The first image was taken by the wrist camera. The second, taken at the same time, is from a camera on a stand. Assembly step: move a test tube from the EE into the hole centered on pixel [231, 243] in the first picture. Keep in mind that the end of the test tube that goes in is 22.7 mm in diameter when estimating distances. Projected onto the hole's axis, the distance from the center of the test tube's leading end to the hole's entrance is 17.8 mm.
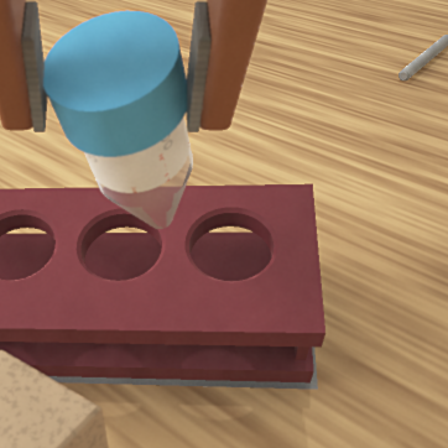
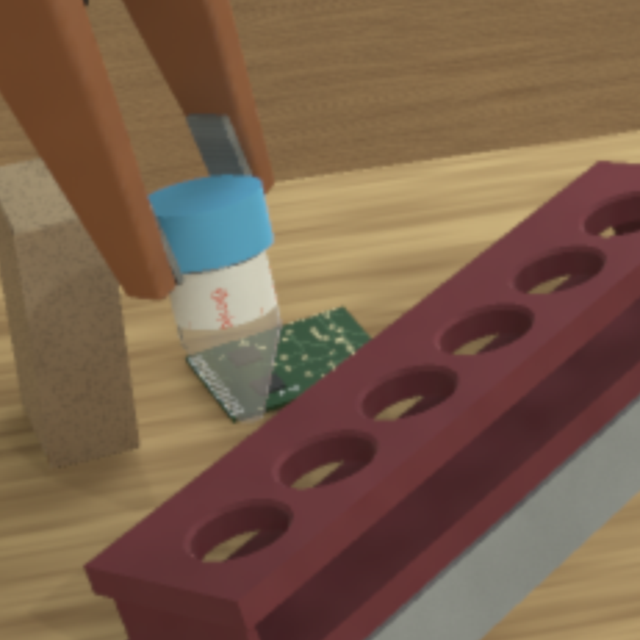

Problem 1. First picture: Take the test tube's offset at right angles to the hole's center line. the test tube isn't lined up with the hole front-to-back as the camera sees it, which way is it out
forward, toward the camera

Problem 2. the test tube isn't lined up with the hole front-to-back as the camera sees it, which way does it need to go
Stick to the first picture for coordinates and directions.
back, away from the camera

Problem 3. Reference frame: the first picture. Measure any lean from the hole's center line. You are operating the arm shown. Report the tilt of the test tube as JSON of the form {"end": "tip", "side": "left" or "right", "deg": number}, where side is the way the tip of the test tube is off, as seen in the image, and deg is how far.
{"end": "tip", "side": "right", "deg": 8}

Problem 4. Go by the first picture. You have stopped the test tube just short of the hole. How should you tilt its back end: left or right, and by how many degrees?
Right, 8°
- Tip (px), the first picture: [161, 220]
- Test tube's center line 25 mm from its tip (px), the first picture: [139, 154]
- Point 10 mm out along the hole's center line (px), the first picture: [232, 221]
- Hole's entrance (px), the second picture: [238, 529]
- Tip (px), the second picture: [250, 417]
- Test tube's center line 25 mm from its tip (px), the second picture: [226, 313]
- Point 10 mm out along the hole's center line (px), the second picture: [225, 491]
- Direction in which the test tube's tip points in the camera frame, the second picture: [0.15, 0.87, 0.47]
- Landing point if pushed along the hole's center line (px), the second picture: [273, 484]
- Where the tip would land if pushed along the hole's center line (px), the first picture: [165, 259]

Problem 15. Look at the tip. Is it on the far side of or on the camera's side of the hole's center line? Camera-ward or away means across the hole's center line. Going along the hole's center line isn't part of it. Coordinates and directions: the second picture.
Far side

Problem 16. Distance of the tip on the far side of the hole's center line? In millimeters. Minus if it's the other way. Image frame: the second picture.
15
